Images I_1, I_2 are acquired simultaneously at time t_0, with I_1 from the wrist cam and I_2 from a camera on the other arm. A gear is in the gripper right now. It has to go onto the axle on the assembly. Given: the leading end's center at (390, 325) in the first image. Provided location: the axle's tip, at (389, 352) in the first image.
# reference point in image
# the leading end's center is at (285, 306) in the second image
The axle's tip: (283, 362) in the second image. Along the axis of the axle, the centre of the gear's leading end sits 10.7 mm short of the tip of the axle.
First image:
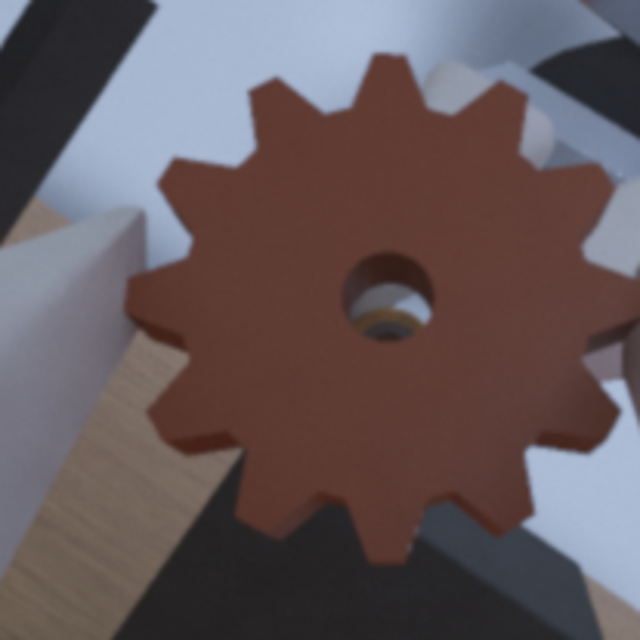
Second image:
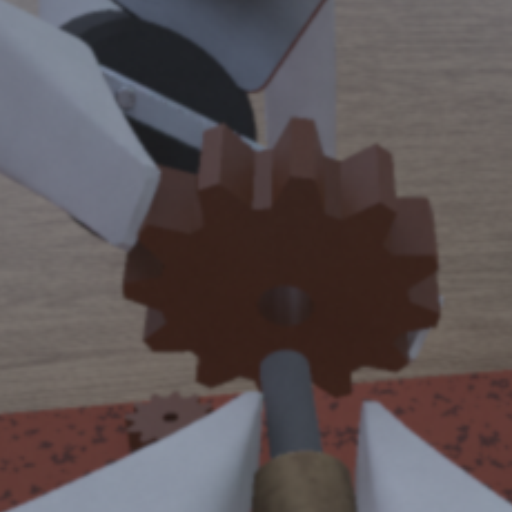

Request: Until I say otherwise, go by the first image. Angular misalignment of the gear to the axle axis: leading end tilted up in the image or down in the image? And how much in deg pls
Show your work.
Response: Leading end at (390, 325)
10 mm back along its center line: (388, 304)
If it were straight, that would be at (391, 319)
The difference has a component of 15.3 px up in the image
At about 9.93 px/mm, that's 15.3 / 9.93 = 1.5 mm
Its tail end leans asin(1.5 / 10) = 9° that way, so its leading end points down in the image
=> Down, 9°

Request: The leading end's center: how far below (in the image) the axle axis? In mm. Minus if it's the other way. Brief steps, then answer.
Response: Leading end at (390, 325), axle at (389, 352)
Gap along the axis ≈ 10.7 mm
Pushed straight on, it lands at (389, 331)
Its miss has a component of 21.3 px up in the image
Scale that way ≈ 8.54 px/mm
Offset = 21.3 / 8.54 = 2.5 mm
=> -2.5
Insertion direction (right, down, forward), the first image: [-0.09, 0.04, 1.00]
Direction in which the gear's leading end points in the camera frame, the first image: [-0.06, 0.19, 0.98]
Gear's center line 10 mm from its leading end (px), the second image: (286, 262)
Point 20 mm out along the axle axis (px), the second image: (272, 280)
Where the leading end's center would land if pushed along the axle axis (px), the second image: (292, 351)
